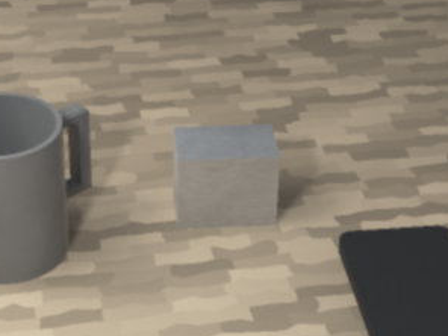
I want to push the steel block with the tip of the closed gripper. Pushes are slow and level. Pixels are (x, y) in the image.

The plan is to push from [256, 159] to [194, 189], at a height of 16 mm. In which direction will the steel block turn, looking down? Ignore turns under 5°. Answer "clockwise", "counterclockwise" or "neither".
counterclockwise
